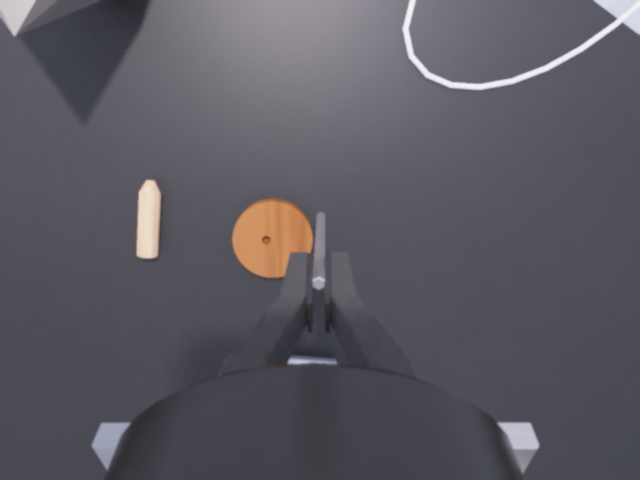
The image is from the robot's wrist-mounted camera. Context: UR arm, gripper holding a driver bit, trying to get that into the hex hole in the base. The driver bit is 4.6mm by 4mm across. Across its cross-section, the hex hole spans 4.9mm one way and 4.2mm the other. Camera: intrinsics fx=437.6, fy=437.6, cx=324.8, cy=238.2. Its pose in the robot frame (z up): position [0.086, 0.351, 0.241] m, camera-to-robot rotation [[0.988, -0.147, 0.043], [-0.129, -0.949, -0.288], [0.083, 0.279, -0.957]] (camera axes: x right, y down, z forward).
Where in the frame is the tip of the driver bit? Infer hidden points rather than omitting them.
(320, 216)
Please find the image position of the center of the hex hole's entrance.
(266, 240)
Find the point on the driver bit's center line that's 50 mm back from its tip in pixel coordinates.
(319, 255)
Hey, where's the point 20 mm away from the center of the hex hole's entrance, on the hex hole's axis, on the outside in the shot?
(264, 252)
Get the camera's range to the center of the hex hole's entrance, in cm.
21.7 cm
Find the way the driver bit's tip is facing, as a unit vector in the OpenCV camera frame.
[0.00, -0.34, 0.94]
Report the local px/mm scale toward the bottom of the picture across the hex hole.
2.0
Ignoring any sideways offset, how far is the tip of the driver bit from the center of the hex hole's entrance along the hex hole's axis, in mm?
6.5 mm
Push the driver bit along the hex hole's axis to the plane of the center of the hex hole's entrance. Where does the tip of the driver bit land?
(320, 213)
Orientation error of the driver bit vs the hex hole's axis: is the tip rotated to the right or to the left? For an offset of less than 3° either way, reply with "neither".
Right
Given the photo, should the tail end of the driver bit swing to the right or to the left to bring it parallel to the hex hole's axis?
Right
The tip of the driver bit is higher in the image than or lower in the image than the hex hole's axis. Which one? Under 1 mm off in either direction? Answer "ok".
Higher
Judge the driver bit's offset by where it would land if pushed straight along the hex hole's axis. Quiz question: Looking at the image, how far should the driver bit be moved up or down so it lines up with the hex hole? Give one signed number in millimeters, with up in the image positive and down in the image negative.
-13.2 mm
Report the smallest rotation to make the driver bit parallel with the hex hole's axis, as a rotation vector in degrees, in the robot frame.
[-3, 5, 0]
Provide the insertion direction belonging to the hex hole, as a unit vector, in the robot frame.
[0.00, 0.00, -1.00]
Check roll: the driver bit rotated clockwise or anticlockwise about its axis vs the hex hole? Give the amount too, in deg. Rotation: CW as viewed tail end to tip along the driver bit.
Anticlockwise, 1°
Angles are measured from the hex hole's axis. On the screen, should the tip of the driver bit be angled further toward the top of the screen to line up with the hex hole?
No
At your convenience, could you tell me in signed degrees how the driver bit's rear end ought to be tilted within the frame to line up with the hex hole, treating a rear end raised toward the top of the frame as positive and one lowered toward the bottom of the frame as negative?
+3°
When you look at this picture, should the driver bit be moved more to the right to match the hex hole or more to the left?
left
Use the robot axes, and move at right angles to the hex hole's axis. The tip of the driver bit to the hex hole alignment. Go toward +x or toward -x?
-x
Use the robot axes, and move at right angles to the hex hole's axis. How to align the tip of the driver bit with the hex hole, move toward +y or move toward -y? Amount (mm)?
-y, 9.7 mm
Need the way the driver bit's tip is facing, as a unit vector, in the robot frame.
[0.09, 0.05, -0.99]
